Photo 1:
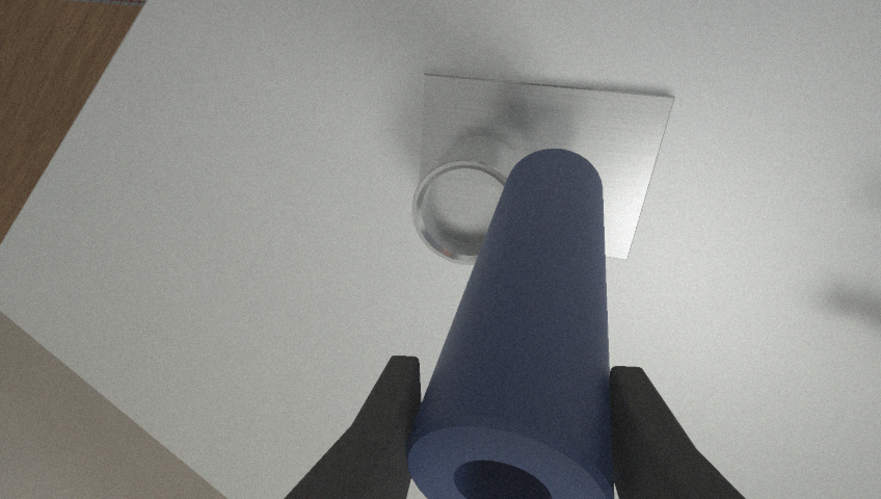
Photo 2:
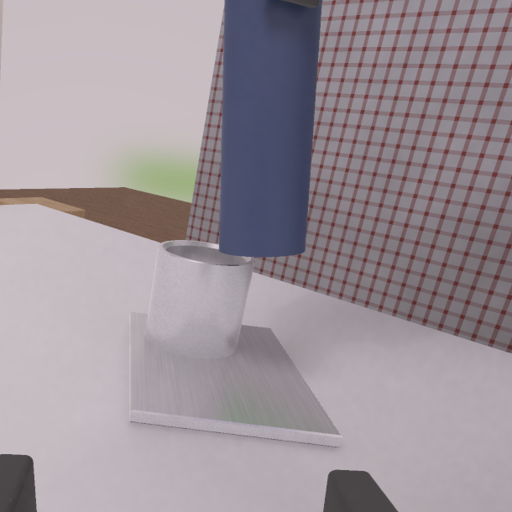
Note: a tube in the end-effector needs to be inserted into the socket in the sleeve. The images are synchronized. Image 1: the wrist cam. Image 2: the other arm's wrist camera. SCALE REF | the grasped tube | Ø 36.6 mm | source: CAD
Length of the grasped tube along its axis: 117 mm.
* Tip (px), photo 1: (552,194)
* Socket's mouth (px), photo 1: (466,215)
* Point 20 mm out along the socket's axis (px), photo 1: (458,233)
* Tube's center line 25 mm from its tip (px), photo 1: (546,226)
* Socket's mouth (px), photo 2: (206,251)
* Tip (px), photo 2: (261,250)
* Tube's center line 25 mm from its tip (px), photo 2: (263,192)
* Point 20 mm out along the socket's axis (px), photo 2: (213,212)
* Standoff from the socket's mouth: 10.9 mm
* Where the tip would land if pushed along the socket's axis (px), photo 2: (256,273)
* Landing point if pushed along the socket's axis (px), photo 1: (551,185)
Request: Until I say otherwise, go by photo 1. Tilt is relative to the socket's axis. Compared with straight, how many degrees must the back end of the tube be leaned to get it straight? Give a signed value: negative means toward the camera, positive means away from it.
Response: -9°
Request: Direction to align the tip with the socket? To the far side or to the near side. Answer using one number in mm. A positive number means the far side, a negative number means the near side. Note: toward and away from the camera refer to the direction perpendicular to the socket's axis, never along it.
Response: +19.5
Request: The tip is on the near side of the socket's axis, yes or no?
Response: Yes
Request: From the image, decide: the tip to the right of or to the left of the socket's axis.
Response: Right
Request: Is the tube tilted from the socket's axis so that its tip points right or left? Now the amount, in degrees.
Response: 4° right
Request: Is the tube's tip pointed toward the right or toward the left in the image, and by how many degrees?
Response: Toward the right, 4°
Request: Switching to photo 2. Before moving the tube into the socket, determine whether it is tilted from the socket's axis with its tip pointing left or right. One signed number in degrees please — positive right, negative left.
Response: +9
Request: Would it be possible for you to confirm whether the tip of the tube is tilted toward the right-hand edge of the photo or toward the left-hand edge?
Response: It is tilted toward the right-hand edge.
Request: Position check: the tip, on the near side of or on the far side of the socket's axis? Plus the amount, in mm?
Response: 29.0 mm to the near side
